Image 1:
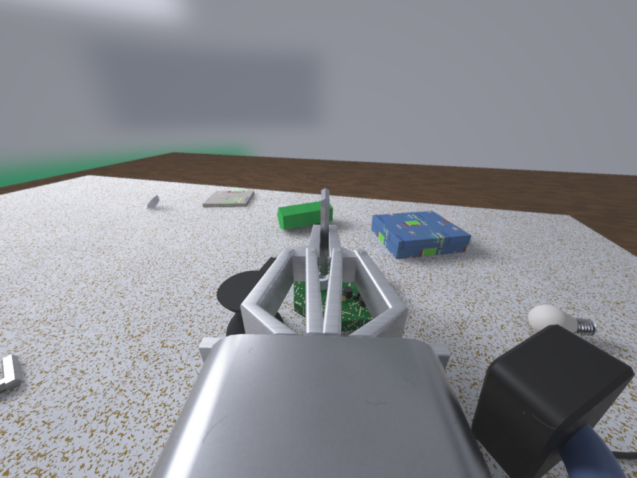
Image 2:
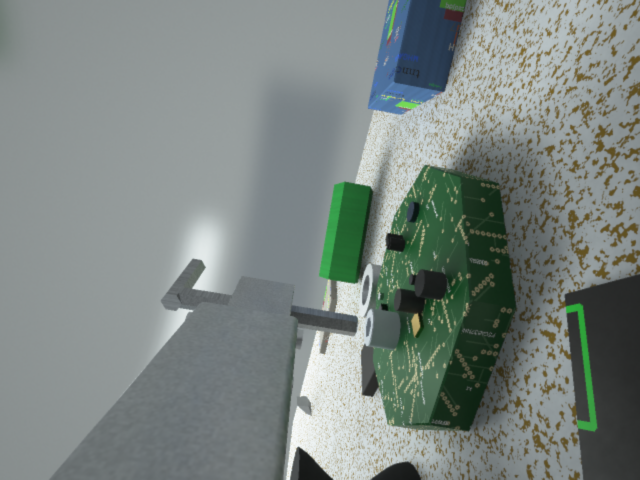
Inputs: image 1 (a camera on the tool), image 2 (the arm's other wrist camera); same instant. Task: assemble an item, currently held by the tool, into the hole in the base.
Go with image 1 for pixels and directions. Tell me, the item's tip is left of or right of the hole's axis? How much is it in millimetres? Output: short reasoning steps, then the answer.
Leading end at (324, 273), hole at (322, 276)
Gap along the axis ≈ 5.3 mm
Pushed straight in, it lands at (324, 278)
Its miss has a component of 2.1 px right
Scale that way ≈ 1.12 px/mm
Offset = 2.1 / 1.12 = 1.9 mm
Final answer: 1.9 mm right
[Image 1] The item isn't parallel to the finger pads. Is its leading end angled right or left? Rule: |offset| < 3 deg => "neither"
neither
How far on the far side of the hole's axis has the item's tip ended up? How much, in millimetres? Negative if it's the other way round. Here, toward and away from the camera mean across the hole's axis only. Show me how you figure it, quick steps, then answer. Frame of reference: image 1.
Image 1: leading end at (324, 273), hole at (322, 276)
Image 2: leading end at (356, 326), hole at (368, 326)
Let g be the gap along the axis, d the offset away from image 1's camera, and s the offset to the right in image 1
s ≈ 1.8 mm
In image 1 it looks 2.2 mm out along the axis: 0.8 g + 0.6 d = 2.2
In image 2 it looks 0.5 mm across the axis (down is positive): -0.59 d - 0.81 s = 0.5
Solving: g = 5.2 mm, d = -3.3 mm
Final answer: -3.3
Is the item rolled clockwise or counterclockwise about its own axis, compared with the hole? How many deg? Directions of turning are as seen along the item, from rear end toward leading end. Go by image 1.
15 deg counterclockwise
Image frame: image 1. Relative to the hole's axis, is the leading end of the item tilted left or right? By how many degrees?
0 deg
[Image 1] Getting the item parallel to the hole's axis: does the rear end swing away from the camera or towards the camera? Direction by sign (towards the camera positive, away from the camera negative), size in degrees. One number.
0
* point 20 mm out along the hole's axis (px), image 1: (322, 257)
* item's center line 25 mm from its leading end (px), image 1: (324, 249)
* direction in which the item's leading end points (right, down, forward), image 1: [0.00, 0.88, 0.47]
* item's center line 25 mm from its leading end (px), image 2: (288, 315)
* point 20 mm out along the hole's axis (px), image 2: (316, 318)
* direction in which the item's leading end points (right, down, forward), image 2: [0.98, 0.17, 0.04]
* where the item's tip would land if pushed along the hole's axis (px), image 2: (370, 328)
